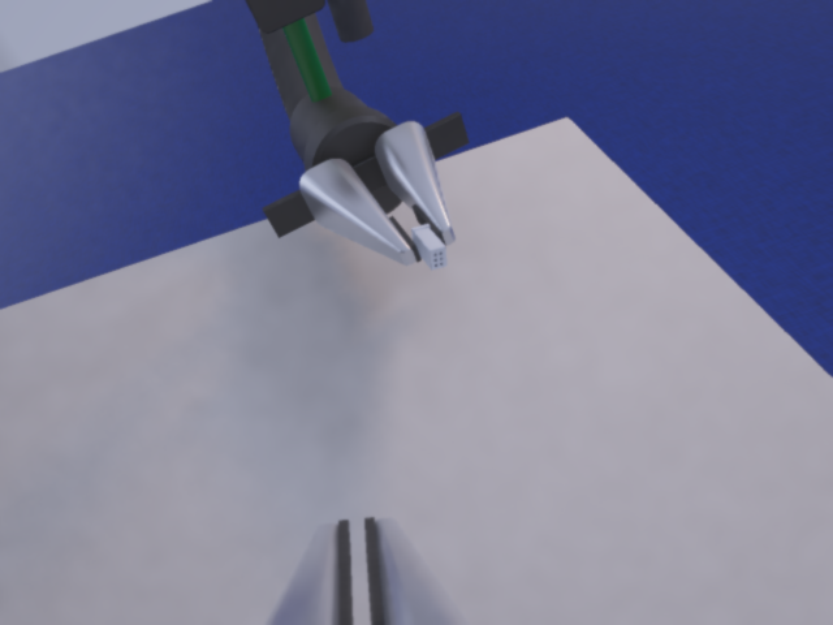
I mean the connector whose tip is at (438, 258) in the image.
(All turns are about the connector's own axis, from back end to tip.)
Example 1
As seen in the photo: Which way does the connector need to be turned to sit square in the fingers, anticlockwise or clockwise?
Anticlockwise

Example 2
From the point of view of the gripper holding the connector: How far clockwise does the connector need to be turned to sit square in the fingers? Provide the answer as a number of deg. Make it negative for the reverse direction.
15
